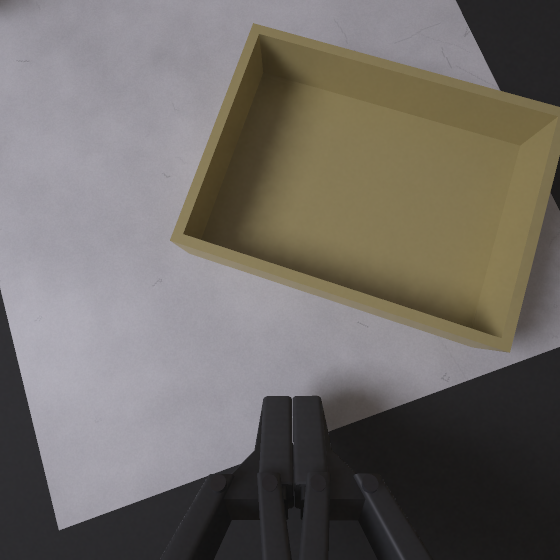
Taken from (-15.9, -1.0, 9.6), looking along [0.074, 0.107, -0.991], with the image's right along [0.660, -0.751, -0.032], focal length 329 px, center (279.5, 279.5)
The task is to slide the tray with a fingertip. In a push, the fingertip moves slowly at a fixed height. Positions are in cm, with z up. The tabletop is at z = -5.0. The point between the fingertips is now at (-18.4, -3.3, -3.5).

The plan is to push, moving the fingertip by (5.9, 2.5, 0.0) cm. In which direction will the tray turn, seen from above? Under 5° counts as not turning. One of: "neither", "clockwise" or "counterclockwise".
neither

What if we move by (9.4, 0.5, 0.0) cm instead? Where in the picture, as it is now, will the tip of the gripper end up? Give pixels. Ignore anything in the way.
(434, 223)

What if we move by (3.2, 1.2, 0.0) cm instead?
(322, 326)
